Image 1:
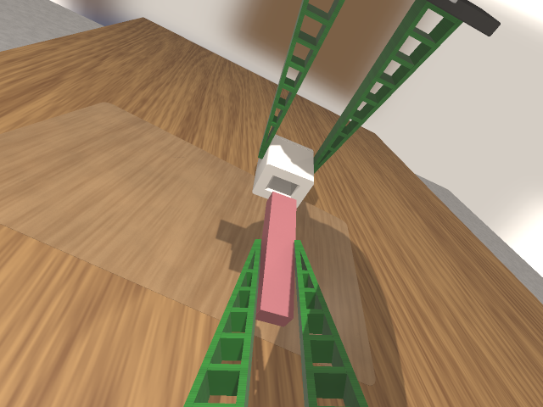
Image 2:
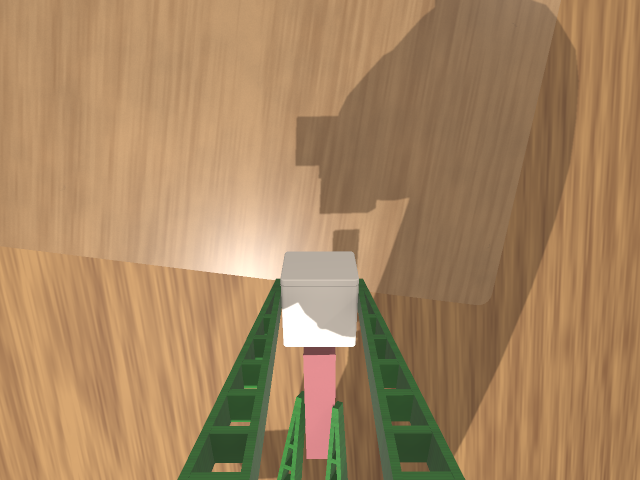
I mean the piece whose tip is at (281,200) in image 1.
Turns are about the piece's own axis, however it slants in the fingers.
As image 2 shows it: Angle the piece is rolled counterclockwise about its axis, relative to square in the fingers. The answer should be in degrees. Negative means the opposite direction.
23
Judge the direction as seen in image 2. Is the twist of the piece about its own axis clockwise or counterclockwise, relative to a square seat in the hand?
counterclockwise
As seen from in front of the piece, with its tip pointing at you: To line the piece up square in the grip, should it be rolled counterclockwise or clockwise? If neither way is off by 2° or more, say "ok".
clockwise
